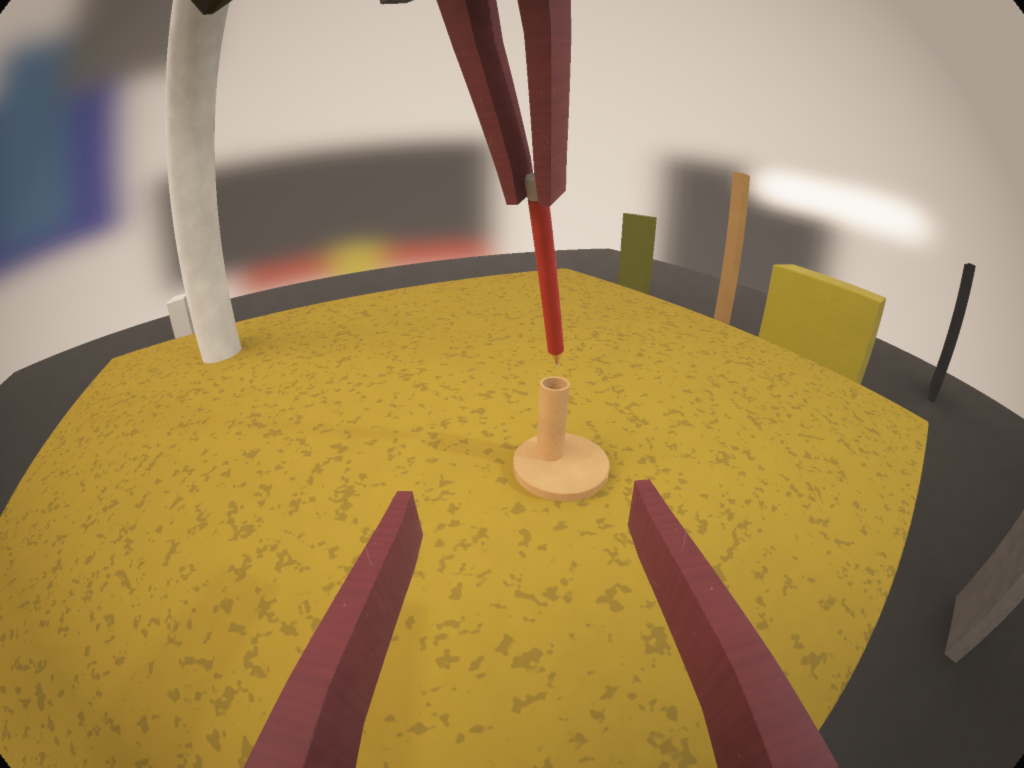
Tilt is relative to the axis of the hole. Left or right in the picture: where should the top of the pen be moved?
Right
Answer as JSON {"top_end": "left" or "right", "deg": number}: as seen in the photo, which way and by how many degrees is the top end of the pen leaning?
{"top_end": "left", "deg": 7}
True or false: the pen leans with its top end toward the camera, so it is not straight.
True
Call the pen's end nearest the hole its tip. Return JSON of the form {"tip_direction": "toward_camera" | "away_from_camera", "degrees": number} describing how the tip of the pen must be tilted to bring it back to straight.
{"tip_direction": "toward_camera", "degrees": 20}
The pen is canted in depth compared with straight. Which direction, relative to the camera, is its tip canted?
Away from the camera
